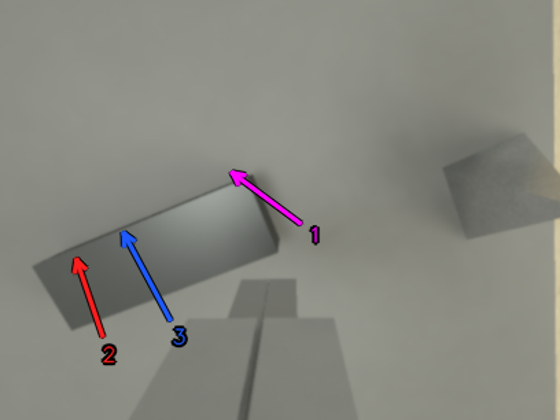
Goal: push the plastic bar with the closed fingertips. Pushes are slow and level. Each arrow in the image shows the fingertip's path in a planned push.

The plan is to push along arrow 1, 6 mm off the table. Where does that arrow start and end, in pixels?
From [300, 223] to [232, 173]

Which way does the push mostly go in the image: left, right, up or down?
left

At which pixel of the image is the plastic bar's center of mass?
[162, 251]

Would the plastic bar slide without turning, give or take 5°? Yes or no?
No
